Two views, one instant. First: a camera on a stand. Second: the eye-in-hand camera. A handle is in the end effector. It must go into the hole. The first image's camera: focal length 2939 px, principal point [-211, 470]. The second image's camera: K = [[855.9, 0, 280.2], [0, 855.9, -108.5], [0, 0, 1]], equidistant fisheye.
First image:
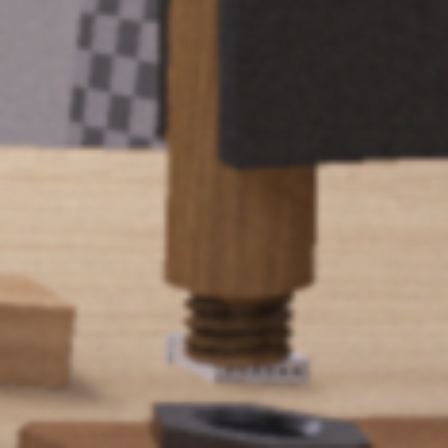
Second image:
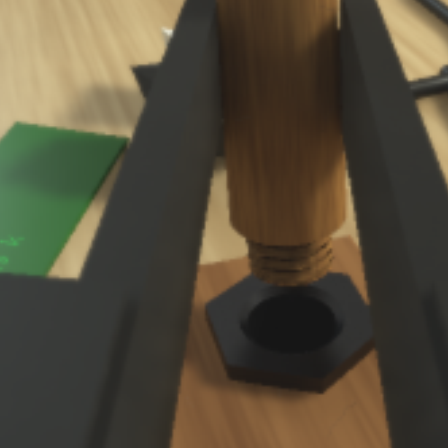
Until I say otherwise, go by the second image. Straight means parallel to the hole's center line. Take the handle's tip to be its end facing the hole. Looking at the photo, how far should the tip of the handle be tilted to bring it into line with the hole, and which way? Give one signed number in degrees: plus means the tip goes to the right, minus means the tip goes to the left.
-3°

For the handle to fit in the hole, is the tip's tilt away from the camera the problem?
No

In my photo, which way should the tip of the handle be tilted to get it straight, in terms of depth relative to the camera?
Away from the camera

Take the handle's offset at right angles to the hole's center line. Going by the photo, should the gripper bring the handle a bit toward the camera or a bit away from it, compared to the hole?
A bit toward the camera, 5 mm.

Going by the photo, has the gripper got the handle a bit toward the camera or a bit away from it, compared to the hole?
A bit away from the camera, 5 mm.
